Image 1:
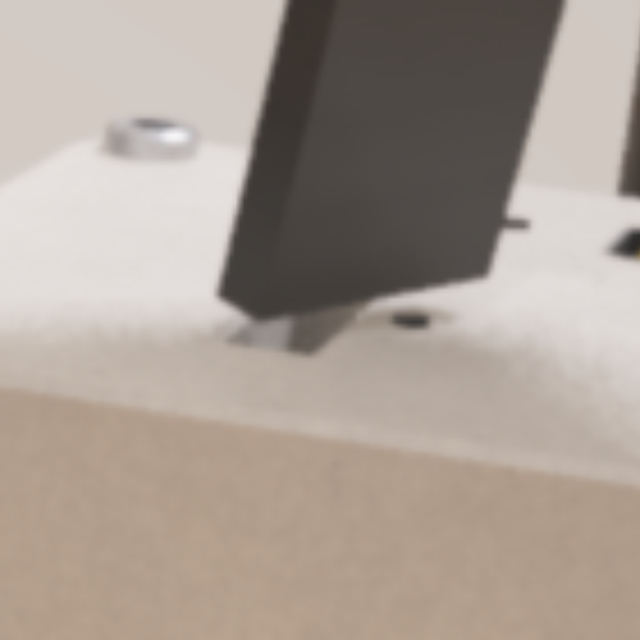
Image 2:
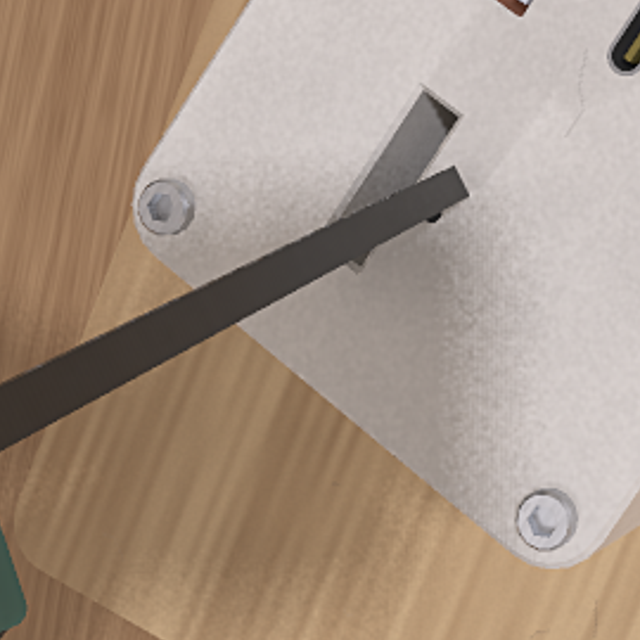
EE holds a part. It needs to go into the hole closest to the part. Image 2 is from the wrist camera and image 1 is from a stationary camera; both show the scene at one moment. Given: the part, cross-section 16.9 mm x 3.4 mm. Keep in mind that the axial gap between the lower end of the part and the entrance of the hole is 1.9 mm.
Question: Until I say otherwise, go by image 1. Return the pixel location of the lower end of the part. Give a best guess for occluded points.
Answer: (353, 290)
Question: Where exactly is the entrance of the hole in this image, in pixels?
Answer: (303, 308)
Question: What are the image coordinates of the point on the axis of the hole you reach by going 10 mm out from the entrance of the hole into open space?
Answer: (328, 121)
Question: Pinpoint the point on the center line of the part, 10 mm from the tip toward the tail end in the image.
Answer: (400, 109)
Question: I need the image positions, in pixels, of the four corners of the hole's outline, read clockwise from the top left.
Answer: (214, 339), (301, 268), (386, 280), (305, 352)
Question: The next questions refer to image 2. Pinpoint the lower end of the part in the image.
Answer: (391, 213)
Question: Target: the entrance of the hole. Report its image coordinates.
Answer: (389, 178)
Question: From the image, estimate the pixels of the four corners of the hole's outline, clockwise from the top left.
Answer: (420, 89), (456, 117), (357, 267), (322, 239)
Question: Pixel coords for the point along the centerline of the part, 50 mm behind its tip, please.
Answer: (101, 361)
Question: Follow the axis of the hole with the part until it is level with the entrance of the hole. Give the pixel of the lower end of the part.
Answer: (399, 213)
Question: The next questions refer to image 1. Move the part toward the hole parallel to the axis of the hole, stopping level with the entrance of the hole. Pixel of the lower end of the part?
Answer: (348, 325)
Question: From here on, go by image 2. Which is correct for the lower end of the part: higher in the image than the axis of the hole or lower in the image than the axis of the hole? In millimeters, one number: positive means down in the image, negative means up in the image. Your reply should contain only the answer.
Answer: +3.5
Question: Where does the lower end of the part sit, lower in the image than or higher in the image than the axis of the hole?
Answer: Lower
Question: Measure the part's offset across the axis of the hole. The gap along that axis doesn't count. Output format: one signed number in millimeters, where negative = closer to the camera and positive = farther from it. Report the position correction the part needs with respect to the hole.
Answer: 1.1
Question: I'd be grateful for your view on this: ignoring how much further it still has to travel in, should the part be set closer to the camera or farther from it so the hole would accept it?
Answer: farther
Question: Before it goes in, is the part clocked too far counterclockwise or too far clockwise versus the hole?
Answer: clockwise
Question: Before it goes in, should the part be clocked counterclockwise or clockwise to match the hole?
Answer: counterclockwise
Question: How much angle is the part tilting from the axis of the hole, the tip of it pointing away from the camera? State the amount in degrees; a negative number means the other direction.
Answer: +2
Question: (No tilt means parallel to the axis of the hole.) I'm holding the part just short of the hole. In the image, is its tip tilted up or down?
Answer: Up
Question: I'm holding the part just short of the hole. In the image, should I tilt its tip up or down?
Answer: Down
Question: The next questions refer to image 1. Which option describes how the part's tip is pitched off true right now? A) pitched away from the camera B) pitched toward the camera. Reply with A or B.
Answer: A
